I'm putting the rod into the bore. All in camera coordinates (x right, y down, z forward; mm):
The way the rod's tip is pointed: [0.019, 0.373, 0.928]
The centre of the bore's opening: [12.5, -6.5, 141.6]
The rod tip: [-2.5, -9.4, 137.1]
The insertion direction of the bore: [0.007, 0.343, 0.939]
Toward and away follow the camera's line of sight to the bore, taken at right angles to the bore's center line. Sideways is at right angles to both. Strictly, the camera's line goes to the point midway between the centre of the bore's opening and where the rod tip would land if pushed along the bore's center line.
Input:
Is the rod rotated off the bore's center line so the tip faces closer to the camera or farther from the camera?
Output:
Closer
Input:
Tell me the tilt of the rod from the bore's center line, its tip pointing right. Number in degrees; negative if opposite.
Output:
0.8
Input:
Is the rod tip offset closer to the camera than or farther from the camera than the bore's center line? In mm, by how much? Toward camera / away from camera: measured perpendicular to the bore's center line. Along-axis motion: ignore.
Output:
0.0 mm
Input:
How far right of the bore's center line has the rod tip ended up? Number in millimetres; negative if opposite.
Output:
-14.9
